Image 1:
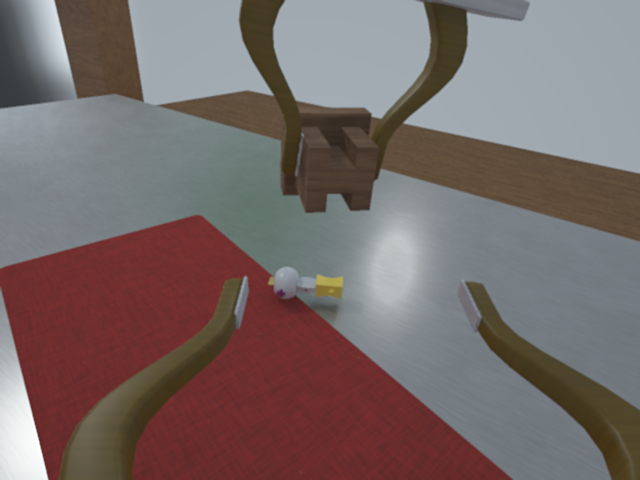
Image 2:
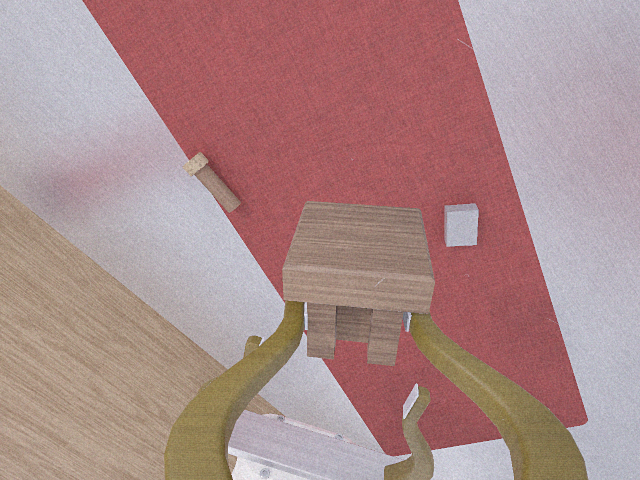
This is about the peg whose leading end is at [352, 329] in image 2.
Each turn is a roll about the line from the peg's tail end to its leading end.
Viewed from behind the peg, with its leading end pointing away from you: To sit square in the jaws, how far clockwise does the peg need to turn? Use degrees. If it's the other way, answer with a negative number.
-7
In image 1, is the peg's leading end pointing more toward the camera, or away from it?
Toward
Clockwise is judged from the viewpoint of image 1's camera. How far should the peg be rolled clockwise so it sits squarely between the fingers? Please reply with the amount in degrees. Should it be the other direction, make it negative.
7
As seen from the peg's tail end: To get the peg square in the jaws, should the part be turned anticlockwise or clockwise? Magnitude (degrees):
Anticlockwise, 7°
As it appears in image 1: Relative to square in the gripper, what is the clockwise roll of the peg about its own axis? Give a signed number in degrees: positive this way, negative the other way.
-7
